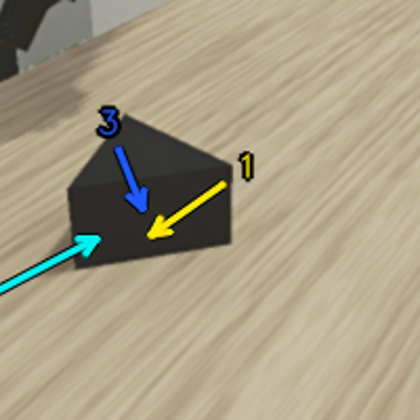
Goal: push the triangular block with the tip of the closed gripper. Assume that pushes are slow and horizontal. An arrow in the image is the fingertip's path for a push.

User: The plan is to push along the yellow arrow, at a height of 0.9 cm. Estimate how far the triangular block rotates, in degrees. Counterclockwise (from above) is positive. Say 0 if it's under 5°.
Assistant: -31

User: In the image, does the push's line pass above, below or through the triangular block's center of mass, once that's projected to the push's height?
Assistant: Below it

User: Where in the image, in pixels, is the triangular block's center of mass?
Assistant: (143, 193)

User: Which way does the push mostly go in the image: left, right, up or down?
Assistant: left
